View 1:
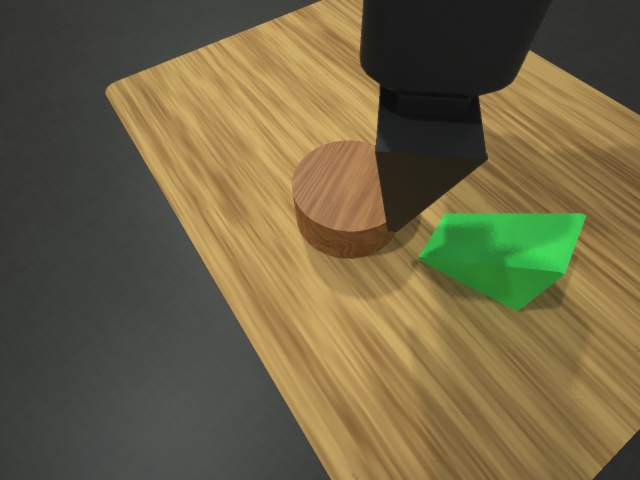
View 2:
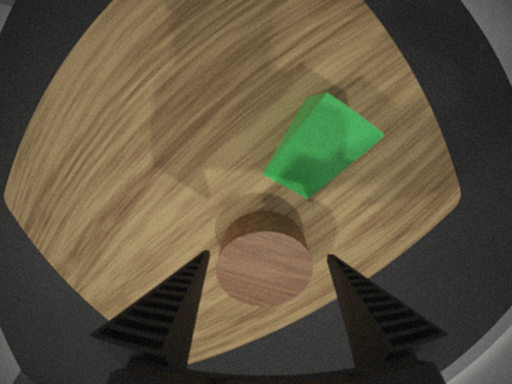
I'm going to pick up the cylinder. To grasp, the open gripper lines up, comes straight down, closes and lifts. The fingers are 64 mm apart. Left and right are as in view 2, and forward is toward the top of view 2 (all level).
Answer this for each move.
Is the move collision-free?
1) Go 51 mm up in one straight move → Yes
